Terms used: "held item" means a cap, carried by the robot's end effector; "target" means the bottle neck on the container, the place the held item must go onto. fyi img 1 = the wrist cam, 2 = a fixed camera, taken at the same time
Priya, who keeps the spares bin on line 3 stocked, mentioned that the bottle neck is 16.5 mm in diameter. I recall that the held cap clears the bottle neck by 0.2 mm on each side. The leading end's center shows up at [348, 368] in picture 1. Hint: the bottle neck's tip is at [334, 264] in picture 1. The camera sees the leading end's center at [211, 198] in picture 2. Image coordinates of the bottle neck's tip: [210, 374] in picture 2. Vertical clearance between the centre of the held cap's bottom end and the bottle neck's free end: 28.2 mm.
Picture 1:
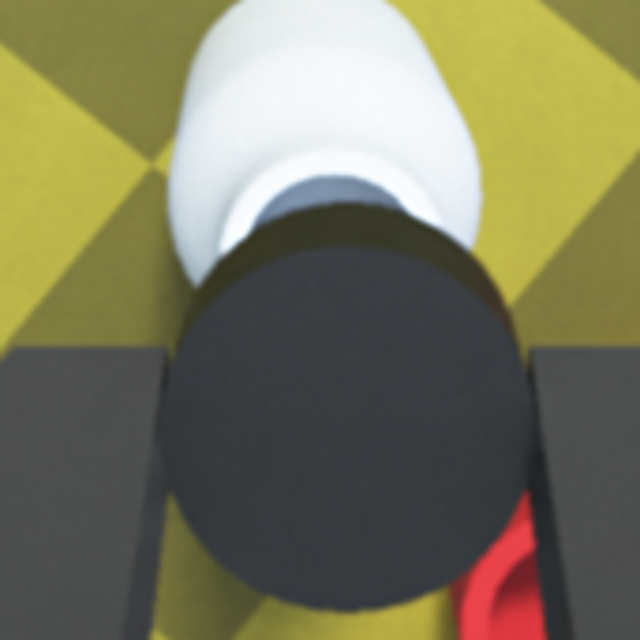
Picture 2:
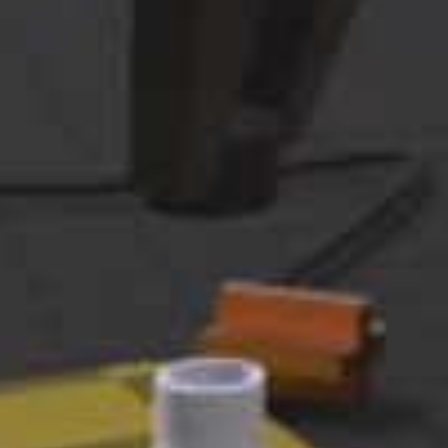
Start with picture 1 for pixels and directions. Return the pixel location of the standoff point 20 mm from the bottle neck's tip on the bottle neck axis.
[343, 335]
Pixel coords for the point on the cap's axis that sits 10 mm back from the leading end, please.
[348, 418]
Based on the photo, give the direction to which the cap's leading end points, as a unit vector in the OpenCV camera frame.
[0.00, -0.08, 1.00]
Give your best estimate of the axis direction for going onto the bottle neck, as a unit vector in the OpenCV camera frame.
[-0.04, -0.07, 1.00]
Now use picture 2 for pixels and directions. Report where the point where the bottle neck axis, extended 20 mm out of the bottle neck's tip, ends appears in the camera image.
[211, 250]
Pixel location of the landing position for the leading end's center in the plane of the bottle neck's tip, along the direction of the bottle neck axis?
[209, 374]
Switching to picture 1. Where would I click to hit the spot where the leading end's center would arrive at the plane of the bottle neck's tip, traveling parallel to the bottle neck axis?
[333, 262]
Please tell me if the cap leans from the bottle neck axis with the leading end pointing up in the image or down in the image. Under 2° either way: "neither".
neither
